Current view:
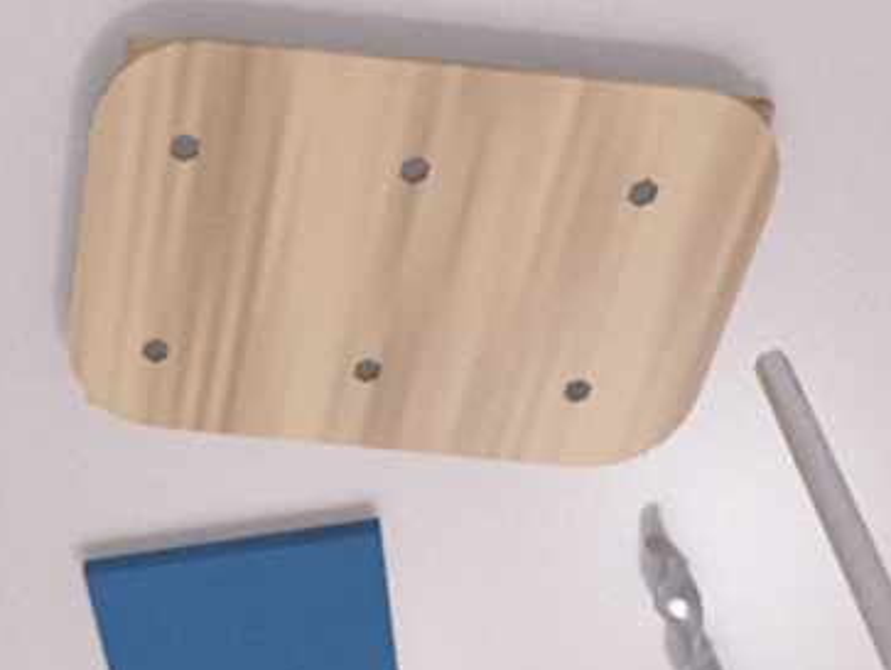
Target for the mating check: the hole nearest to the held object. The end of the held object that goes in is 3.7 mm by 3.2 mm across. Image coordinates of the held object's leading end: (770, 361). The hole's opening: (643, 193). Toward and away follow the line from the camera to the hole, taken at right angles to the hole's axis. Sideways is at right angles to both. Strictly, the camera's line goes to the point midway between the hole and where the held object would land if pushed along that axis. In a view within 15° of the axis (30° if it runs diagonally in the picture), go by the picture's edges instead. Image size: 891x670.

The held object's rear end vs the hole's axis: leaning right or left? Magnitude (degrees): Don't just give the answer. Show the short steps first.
Tip at (770, 361)
30 mm back along its center line: (843, 524)
If it were straight, that would be at (843, 524)
The difference has a component of 0.0 px right
At about 10.95 px/mm, that's 0.0 / 10.95 = 0.0 mm
Its rear end leans asin(0.0 / 30) = 0° that way
So: 0°
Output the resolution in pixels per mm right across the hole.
8.3
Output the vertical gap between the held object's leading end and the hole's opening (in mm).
43.6 mm
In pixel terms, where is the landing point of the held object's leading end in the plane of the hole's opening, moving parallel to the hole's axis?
(687, 178)
